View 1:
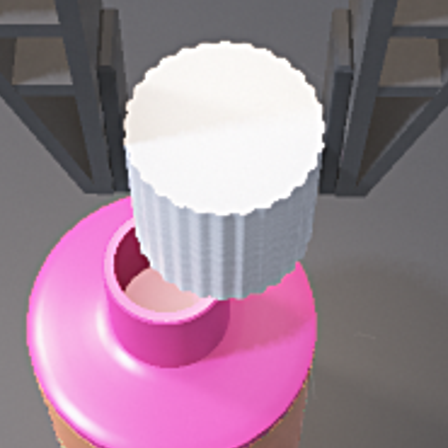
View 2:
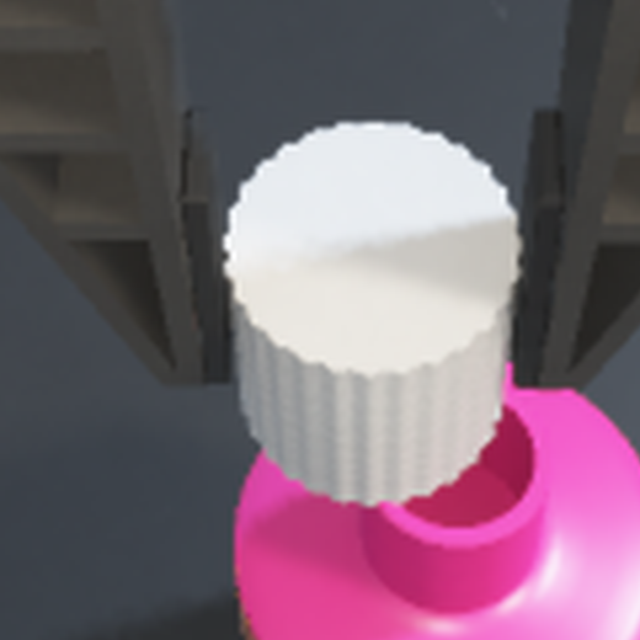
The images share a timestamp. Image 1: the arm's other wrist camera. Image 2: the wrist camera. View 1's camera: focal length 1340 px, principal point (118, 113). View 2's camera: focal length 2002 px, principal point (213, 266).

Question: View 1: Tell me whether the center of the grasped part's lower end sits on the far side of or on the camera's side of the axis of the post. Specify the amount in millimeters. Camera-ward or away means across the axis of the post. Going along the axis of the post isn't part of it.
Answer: 0 mm

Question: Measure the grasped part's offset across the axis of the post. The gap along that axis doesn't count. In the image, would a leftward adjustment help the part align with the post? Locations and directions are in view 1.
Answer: Yes
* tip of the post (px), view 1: (166, 263)
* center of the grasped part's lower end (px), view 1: (223, 218)
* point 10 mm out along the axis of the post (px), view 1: (163, 233)
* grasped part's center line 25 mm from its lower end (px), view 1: (223, 125)
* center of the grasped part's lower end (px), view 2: (371, 385)
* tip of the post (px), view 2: (456, 455)
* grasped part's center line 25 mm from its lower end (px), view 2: (372, 243)
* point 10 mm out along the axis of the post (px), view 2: (460, 409)
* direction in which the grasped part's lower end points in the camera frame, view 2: [0.07, 0.51, 0.86]
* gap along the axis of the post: 15 mm
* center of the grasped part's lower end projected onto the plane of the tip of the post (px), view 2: (371, 455)
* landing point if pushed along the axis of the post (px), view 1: (223, 263)
